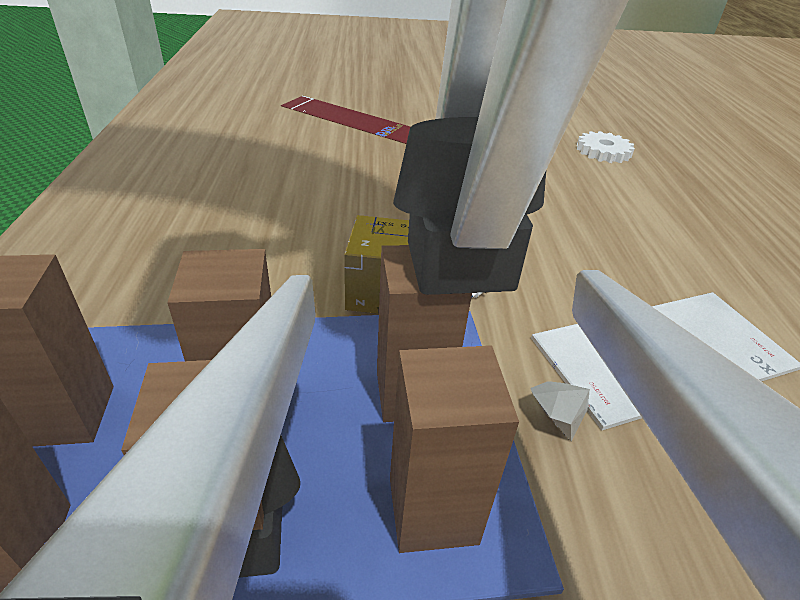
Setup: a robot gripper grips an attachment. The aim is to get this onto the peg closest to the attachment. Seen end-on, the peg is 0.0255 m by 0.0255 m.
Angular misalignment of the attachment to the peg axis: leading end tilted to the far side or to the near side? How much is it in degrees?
0°
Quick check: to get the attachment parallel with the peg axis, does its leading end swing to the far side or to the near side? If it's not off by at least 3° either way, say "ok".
ok
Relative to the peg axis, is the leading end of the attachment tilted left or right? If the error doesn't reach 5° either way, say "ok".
ok
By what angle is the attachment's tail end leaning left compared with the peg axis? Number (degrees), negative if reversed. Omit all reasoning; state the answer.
0
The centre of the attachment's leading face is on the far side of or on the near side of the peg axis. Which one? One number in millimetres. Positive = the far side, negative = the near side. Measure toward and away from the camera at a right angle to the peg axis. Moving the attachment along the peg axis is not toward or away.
+2.8
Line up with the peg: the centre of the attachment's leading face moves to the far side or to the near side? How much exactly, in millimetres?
Near side, 2.8 mm
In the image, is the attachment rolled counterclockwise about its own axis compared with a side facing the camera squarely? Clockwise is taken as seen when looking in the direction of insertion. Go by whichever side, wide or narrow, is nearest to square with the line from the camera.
Yes
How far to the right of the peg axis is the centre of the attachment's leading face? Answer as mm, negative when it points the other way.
+11.0
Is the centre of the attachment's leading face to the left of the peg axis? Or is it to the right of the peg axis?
Right
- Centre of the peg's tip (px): (424, 267)
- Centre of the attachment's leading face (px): (459, 263)
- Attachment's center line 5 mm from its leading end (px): (461, 250)
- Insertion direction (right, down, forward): [-0.05, 0.76, 0.64]
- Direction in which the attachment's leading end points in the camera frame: [-0.05, 0.76, 0.65]
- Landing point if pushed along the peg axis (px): (459, 266)
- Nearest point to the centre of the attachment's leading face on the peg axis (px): (425, 264)
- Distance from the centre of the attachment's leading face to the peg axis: 11.3 mm
